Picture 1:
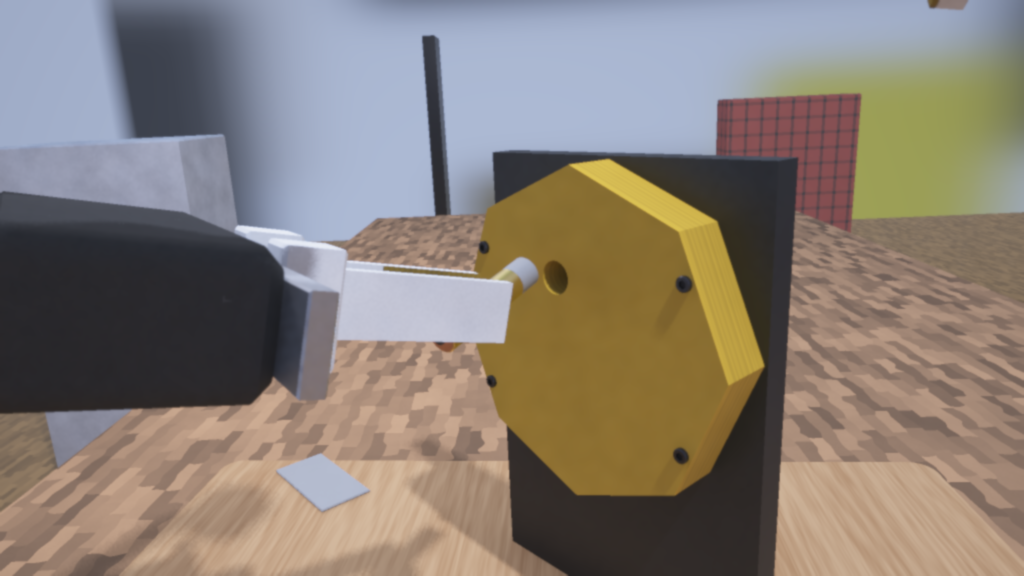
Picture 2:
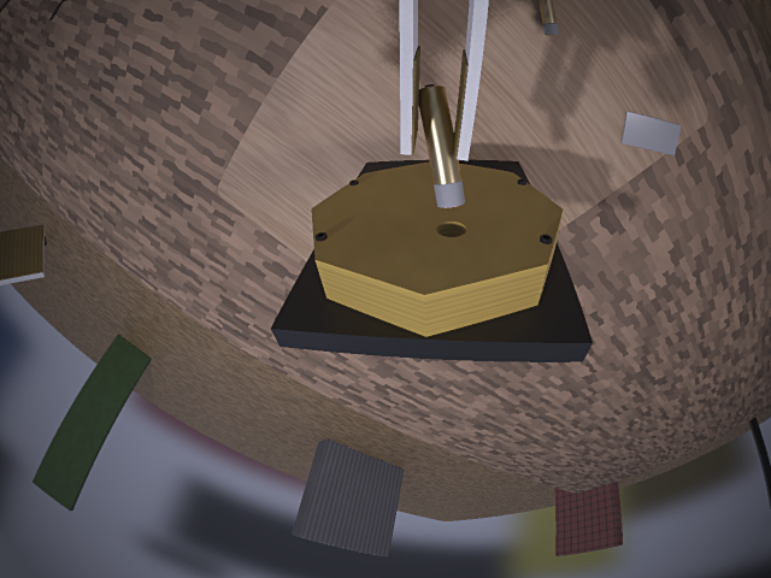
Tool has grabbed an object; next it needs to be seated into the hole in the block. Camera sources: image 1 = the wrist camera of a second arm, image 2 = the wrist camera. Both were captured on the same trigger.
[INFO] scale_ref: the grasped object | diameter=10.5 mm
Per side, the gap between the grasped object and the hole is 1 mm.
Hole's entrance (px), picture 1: [555, 277]
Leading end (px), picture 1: [526, 270]
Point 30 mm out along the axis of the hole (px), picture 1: [491, 295]
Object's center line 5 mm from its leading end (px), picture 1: [517, 277]
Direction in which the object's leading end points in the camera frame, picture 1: [0.60, -0.48, 0.64]
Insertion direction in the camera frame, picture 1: [0.74, -0.20, 0.64]
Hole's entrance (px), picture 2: [451, 229]
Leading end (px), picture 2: [451, 205]
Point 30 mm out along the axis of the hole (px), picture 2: [450, 159]
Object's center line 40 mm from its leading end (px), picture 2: [432, 99]
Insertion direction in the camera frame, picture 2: [0.11, 0.75, 0.66]
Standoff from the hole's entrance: 14 mm
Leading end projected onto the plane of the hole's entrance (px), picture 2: [451, 235]
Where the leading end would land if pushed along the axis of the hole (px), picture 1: [554, 263]
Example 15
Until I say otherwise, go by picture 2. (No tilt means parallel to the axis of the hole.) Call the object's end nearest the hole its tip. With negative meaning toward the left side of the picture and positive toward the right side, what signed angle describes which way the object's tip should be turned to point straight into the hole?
-8°
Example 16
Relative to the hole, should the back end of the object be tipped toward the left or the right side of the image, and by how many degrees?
Toward the right side, 8 degrees
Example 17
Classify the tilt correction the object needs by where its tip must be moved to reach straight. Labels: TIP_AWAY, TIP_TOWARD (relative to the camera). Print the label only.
TIP_AWAY
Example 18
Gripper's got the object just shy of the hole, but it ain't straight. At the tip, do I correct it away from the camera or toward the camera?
Away
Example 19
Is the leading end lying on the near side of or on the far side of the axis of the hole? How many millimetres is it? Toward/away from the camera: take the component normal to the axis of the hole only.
Near side, 5 mm
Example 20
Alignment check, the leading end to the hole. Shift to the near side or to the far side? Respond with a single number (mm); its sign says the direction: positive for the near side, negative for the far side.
-5
